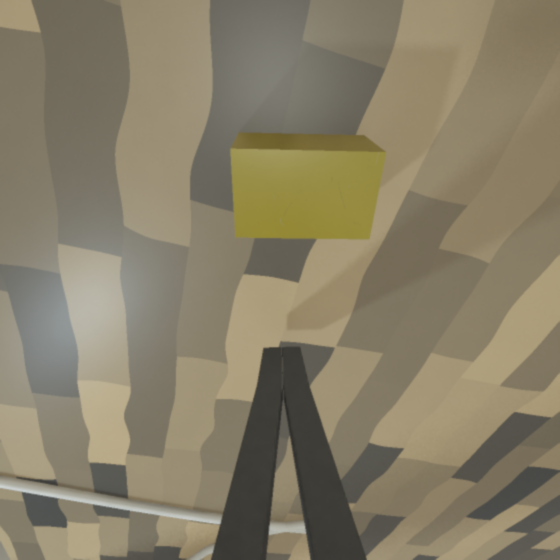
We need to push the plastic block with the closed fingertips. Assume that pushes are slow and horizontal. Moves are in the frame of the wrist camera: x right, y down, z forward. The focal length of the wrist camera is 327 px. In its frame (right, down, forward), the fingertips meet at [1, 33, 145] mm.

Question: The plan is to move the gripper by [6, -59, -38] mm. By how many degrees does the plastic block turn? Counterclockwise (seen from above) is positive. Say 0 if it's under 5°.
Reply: 0

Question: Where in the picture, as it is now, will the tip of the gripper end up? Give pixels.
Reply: [301, 201]
